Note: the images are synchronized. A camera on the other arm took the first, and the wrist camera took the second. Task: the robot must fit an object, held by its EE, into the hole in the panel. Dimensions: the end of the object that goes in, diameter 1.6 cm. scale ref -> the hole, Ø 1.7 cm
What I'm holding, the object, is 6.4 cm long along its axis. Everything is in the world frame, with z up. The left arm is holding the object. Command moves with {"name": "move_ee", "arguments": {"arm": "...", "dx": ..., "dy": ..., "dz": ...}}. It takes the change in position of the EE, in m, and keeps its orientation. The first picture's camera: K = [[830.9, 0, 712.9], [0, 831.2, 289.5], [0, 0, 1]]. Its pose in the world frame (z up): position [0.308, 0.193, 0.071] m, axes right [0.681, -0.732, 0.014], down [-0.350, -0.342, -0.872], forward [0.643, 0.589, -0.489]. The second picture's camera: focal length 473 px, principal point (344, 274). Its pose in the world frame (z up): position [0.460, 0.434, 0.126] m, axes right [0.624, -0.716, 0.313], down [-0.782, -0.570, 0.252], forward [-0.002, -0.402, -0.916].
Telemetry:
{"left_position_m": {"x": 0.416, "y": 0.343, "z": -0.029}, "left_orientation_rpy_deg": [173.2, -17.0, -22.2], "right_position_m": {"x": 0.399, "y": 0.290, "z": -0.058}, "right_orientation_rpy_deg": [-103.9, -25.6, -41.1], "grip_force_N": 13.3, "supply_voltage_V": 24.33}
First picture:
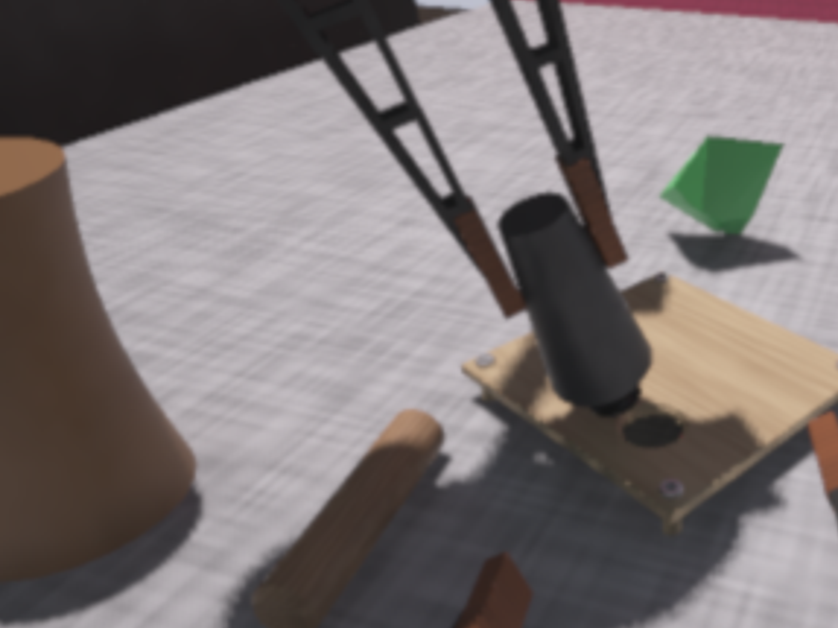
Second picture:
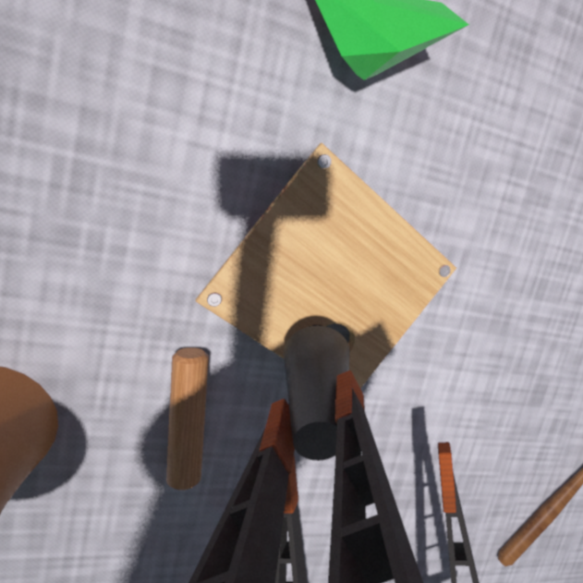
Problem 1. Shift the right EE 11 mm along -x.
{"name": "move_ee", "arguments": {"arm": "right", "dx": -0.011, "dy": 0.000, "dz": 0.000}}
